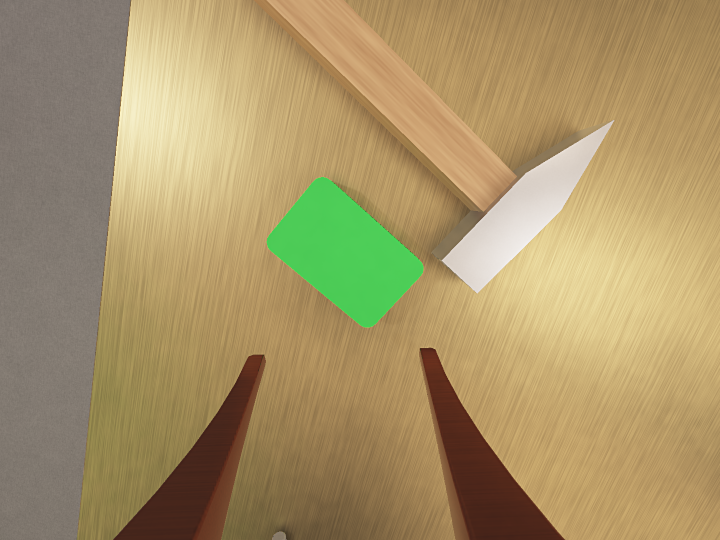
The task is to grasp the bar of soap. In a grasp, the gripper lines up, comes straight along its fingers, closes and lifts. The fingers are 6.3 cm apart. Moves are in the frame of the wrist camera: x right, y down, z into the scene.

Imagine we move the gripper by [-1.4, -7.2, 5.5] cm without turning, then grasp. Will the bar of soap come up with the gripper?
No.

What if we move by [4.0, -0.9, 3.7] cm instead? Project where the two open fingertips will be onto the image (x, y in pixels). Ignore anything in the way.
[362, 321] and [483, 316]

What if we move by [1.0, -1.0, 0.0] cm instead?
[290, 332] and [444, 326]

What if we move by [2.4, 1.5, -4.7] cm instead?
[306, 460] and [541, 451]

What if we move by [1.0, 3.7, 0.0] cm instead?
[288, 448] and [442, 443]
